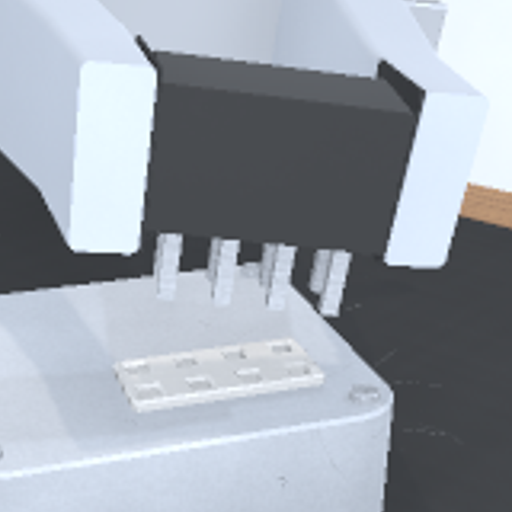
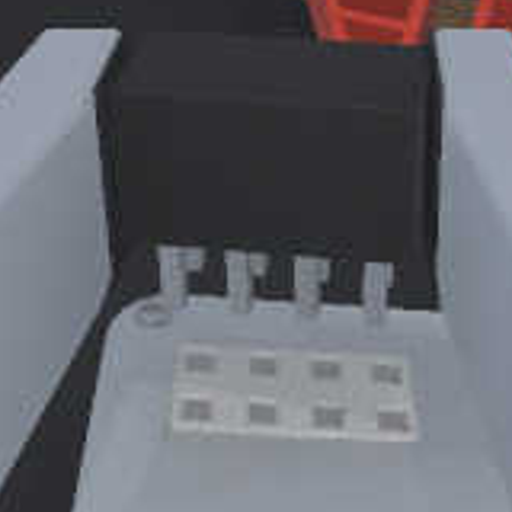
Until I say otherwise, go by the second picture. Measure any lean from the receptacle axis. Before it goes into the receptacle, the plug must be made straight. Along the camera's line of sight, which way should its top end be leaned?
Toward the camera
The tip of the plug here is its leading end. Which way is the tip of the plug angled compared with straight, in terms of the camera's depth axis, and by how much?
Toward the camera, 2.7°
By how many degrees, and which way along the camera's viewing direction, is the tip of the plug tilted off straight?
2.7° toward the camera
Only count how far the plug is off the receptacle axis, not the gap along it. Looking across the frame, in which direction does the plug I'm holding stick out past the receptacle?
To the left.
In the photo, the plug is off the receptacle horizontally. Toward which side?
The left side
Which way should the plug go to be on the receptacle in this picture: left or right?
right
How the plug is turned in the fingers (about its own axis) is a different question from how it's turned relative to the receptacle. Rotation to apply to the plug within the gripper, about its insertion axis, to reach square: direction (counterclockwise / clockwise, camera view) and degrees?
counterclockwise, 8.0°
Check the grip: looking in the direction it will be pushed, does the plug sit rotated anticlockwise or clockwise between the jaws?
It sits rotated clockwise between the jaws.
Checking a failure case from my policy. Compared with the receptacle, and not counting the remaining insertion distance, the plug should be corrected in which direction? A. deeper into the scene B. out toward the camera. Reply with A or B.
B
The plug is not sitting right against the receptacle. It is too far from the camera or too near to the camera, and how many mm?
Too far from the camera, by 2.1 mm.
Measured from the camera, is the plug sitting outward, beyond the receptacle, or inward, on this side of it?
Outward
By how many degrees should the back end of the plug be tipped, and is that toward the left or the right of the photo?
8.2°, toward the right.
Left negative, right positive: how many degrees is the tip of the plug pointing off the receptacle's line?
8.2°
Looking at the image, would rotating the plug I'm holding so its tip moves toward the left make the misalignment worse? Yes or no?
No
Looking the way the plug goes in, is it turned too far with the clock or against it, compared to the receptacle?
With it
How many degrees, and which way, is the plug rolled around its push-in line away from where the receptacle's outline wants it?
12.0° clockwise.
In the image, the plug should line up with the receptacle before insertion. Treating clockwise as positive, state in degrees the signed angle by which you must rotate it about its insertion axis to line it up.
-12.0°
